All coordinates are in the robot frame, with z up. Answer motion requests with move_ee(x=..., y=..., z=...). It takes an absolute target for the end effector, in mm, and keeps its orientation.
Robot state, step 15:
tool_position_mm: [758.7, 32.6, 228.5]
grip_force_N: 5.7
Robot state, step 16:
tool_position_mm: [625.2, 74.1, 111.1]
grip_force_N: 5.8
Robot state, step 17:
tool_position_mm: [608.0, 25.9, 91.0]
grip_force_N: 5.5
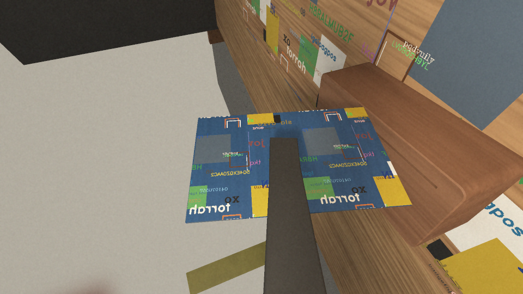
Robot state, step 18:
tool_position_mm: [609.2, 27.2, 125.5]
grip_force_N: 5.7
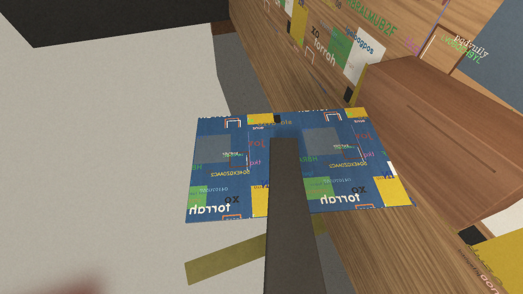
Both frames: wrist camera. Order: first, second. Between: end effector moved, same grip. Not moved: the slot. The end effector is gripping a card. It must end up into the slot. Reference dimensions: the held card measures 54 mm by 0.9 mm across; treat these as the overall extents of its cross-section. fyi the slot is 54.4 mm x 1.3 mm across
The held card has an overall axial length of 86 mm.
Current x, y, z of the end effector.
[609.2, 27.2, 125.5]
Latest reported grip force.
5.7 N
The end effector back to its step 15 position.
move_ee(x=758.7, y=32.6, z=228.5)
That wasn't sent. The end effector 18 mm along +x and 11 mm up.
move_ee(x=627.2, y=27.2, z=136.5)
